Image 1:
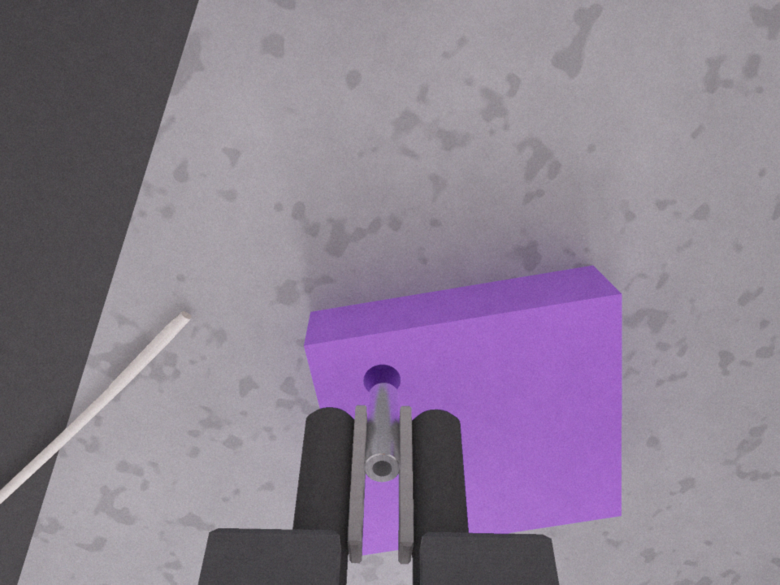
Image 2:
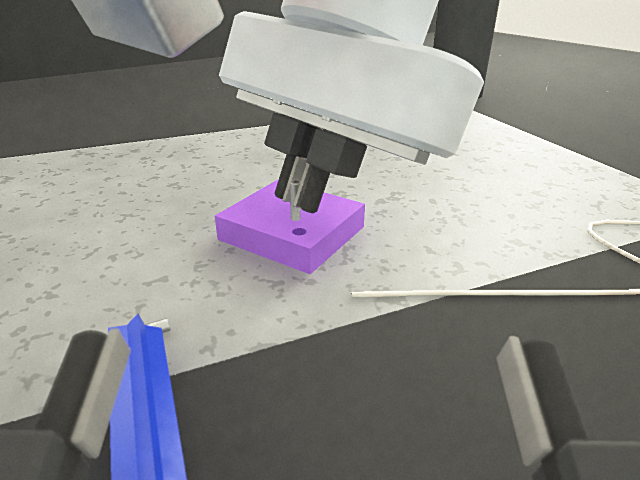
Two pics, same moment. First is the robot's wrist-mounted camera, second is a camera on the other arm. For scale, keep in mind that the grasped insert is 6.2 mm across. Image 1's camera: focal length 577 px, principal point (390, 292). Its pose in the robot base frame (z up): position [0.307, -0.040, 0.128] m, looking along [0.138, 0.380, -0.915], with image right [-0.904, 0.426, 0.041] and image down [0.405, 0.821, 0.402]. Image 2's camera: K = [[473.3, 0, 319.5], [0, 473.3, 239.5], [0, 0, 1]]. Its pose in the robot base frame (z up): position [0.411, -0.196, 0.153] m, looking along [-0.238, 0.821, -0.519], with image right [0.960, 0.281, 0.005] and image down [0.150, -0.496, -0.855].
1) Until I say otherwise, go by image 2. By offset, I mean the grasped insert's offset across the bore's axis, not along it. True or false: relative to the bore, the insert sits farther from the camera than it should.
False
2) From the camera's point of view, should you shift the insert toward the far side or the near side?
The far side
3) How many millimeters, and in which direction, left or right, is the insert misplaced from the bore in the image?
1.9 mm, left
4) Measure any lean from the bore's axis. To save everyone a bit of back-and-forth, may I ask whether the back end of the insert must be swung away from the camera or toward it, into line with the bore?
Away
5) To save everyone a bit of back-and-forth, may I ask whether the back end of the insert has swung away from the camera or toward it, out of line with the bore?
Toward
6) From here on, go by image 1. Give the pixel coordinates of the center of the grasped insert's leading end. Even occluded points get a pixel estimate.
(383, 395)
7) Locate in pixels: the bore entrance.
(382, 380)
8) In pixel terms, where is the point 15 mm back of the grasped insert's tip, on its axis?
(382, 441)
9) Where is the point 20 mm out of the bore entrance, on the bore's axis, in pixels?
(384, 436)
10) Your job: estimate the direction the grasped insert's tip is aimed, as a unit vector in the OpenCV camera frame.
[0.00, -0.39, 0.92]
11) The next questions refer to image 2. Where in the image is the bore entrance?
(299, 231)
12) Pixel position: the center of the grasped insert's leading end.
(295, 218)
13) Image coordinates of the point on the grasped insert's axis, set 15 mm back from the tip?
(295, 194)
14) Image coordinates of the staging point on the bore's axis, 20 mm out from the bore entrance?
(298, 200)
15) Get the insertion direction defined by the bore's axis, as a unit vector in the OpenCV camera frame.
[-0.01, 0.85, 0.52]
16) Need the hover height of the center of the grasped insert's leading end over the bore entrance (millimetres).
9.9
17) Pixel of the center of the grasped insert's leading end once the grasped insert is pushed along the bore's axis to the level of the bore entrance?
(296, 233)
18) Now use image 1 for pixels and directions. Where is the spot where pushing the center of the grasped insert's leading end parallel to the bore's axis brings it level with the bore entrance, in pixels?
(382, 370)
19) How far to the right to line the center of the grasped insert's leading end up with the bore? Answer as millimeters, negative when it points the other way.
-0.2
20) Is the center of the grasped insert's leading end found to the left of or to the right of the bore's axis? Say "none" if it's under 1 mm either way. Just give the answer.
none
